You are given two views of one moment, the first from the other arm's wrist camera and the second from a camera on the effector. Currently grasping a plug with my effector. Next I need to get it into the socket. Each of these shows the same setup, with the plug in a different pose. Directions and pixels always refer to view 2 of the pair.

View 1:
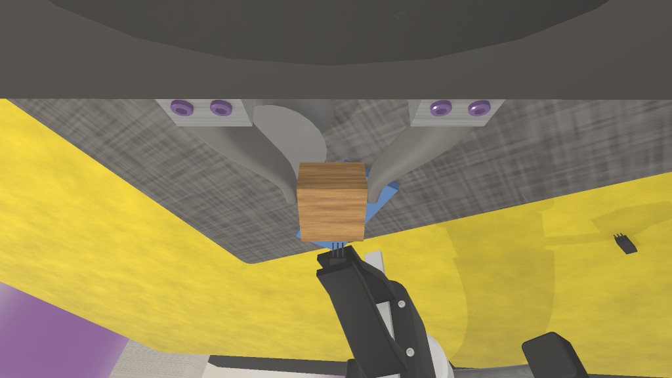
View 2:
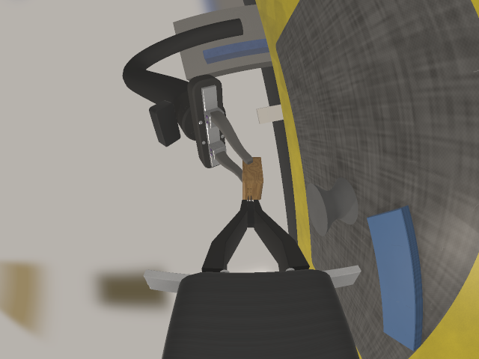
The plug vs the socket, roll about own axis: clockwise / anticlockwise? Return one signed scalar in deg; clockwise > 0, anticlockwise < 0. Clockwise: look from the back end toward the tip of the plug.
0
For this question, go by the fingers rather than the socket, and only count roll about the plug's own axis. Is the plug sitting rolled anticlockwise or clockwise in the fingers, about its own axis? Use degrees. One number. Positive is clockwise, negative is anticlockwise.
0
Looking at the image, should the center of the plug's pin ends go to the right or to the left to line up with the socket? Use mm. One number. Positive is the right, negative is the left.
0.0
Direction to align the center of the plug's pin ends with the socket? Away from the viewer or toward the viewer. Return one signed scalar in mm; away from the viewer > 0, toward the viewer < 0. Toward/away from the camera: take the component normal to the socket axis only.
0.0
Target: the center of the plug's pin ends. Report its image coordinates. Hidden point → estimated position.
(249, 197)
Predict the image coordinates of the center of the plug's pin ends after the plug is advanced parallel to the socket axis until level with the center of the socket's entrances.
(249, 190)
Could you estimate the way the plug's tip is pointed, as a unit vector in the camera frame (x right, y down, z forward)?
[0.00, -0.76, 0.65]

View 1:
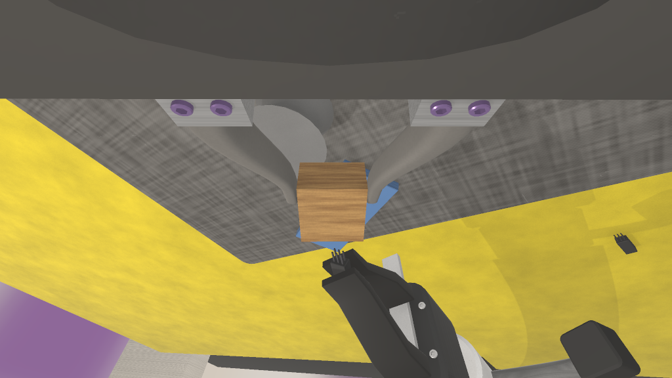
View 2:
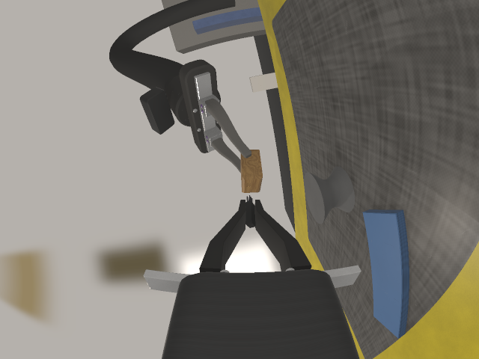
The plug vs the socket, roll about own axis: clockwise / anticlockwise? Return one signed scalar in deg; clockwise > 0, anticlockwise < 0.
-28
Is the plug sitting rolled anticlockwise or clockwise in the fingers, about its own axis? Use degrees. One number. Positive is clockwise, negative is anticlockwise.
-28
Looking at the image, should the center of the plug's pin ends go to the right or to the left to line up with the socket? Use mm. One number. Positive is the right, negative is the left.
0.0
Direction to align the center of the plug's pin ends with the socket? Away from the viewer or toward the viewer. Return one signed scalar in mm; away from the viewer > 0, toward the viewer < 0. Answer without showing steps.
-0.1
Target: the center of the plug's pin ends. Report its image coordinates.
(249, 197)
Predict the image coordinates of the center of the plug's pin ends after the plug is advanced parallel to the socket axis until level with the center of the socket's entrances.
(248, 185)
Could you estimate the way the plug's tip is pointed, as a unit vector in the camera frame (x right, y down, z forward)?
[0.00, -0.76, 0.65]

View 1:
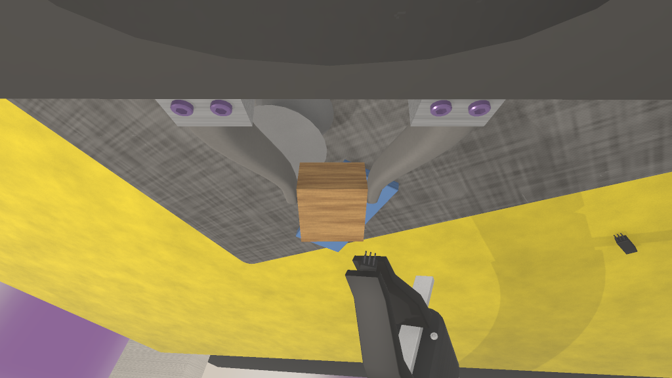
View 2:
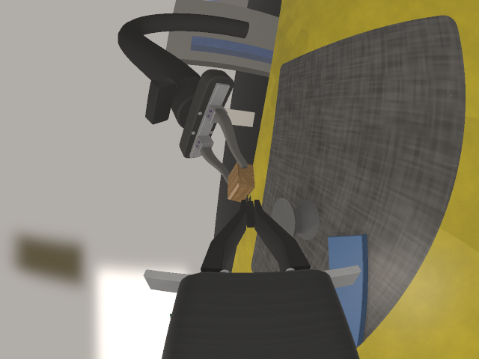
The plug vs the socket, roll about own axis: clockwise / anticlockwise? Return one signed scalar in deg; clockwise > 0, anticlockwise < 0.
-16
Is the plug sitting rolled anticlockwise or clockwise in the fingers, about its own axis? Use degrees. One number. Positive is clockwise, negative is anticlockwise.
8
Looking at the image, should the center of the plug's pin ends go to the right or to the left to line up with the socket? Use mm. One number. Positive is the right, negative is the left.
-9.0
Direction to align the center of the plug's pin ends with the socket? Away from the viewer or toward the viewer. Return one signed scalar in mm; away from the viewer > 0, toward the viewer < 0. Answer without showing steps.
15.0
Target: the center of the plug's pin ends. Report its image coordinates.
(248, 197)
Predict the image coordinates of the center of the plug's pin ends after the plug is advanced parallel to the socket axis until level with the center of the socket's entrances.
(247, 183)
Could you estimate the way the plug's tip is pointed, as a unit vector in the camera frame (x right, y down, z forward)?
[-0.06, -0.77, 0.63]
